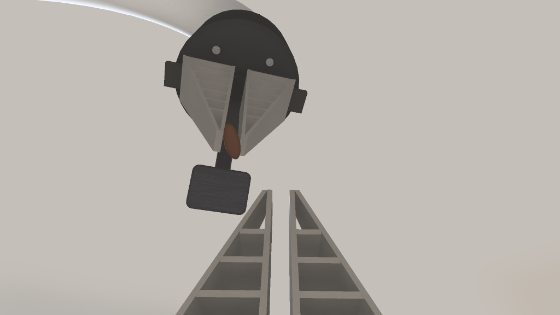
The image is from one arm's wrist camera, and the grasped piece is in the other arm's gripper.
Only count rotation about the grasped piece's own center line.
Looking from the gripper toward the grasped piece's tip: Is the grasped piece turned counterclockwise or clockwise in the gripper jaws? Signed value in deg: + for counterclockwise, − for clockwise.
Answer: -23
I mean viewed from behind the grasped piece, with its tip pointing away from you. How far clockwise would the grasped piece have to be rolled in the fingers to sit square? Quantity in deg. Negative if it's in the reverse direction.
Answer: -23
